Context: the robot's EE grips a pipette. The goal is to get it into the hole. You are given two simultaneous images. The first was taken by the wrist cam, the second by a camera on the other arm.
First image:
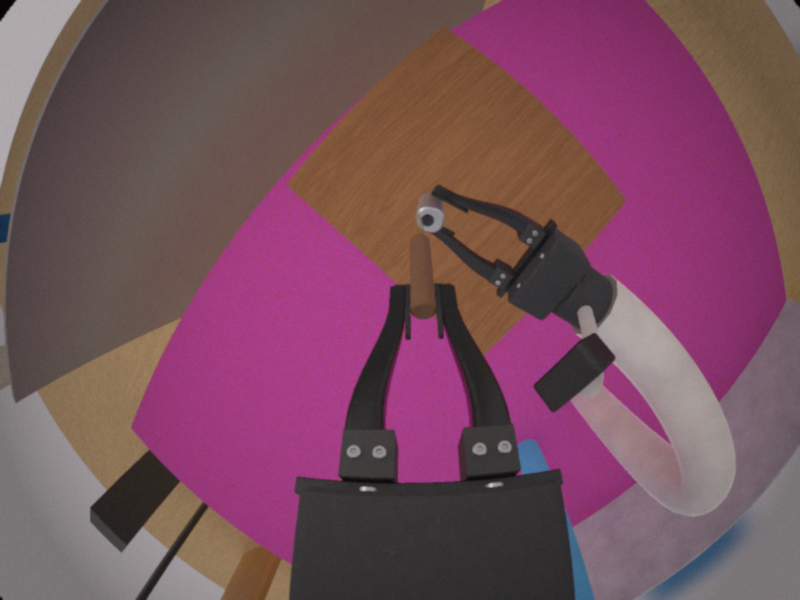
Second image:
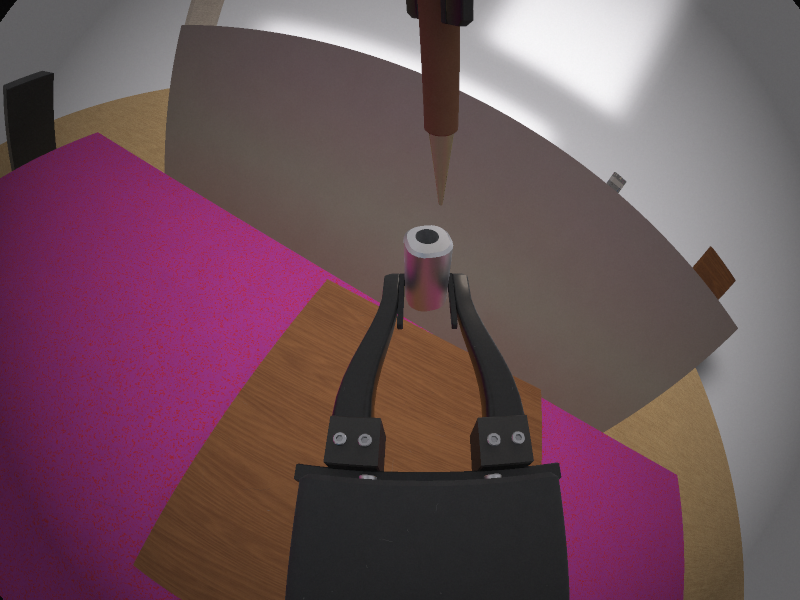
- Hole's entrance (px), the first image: [427, 220]
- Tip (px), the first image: [418, 214]
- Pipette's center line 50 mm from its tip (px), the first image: [420, 254]
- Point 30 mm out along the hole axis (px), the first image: [425, 238]
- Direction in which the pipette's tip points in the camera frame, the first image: [0.01, -0.71, 0.71]
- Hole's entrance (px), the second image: [427, 236]
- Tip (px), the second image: [440, 203]
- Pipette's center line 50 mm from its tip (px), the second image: [441, 94]
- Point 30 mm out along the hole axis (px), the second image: [429, 174]
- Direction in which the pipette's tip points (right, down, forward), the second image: [0.07, 0.50, 0.86]
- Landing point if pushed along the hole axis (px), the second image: [439, 223]
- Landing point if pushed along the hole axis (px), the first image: [419, 208]
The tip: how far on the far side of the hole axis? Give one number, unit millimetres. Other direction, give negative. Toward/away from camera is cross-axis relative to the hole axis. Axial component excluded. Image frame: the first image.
-8.4
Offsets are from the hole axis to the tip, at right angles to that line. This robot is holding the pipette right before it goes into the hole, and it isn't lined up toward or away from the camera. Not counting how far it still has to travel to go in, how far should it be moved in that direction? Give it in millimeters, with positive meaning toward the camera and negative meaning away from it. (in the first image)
-8.4 mm
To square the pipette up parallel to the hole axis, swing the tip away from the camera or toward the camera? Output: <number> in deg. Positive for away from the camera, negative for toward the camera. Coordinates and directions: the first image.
5
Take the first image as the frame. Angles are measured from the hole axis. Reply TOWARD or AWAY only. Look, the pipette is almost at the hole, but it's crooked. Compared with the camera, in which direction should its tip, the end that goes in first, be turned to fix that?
AWAY
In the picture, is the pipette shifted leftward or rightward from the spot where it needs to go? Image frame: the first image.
It's shifted leftward.
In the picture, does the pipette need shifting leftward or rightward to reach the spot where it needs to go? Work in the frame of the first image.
It needs shifting rightward.
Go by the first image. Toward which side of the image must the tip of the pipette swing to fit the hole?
Right
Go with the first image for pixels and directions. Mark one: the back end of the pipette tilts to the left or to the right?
right
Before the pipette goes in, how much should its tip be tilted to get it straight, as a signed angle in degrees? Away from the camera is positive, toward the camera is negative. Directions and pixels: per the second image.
-7°
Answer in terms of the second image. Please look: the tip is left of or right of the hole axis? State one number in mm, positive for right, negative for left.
4.9
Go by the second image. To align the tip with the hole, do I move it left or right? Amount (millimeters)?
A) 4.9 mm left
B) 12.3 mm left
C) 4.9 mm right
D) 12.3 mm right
A
